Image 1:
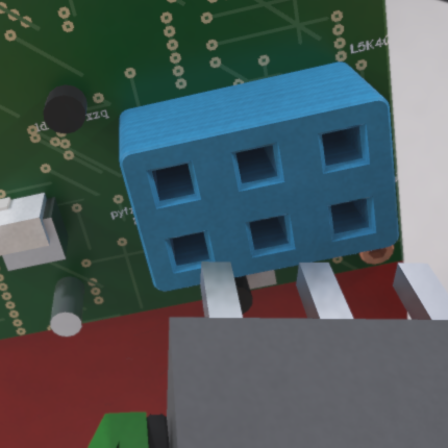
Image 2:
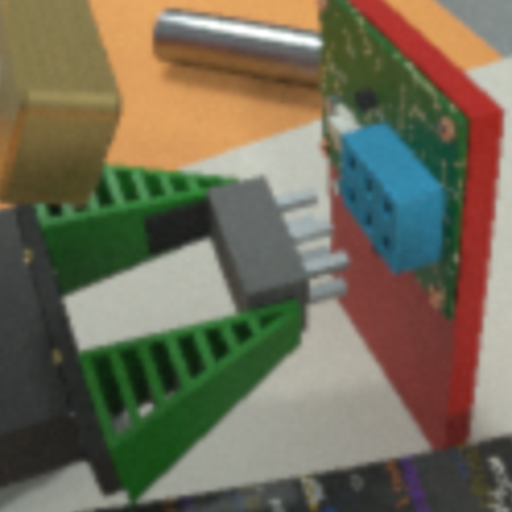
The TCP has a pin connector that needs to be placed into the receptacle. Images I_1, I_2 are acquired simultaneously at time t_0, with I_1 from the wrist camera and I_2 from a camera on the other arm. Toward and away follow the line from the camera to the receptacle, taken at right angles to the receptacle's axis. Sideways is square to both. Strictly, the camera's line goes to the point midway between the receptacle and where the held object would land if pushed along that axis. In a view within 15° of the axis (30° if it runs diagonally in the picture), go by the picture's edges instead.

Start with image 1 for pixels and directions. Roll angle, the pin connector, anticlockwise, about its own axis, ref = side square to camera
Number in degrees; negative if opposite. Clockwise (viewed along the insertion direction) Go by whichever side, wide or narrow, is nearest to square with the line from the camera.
-21

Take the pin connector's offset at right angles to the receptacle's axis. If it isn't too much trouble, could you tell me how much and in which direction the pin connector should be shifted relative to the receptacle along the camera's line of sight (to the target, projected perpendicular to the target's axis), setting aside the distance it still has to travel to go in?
8.7 mm toward the camera

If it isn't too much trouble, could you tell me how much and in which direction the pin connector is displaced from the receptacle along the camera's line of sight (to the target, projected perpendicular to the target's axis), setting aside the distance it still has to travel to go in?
8.7 mm away from the camera

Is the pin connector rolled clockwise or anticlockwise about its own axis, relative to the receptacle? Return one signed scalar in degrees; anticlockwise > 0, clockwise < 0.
-13

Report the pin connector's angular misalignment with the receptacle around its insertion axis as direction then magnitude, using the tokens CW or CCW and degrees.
CW 13
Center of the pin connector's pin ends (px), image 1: (306, 310)
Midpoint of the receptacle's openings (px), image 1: (264, 202)
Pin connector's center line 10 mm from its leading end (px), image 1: (331, 380)
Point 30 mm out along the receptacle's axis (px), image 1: (343, 389)
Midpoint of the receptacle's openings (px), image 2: (367, 202)
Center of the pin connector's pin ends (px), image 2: (329, 240)
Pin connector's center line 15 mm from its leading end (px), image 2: (278, 254)
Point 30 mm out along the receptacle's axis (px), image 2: (266, 230)
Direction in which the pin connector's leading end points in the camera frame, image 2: [0.93, -0.25, 0.27]
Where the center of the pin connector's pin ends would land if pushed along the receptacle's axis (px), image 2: (368, 229)
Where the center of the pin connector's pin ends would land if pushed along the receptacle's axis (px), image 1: (280, 248)

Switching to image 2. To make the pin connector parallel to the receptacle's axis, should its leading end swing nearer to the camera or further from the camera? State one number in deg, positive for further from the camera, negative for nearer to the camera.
3

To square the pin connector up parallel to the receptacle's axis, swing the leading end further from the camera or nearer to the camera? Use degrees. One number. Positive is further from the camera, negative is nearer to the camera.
3

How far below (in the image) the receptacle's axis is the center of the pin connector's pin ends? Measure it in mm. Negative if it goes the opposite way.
7.3

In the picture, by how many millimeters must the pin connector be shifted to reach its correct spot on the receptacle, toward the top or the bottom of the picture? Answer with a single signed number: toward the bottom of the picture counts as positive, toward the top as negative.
-7.3 mm
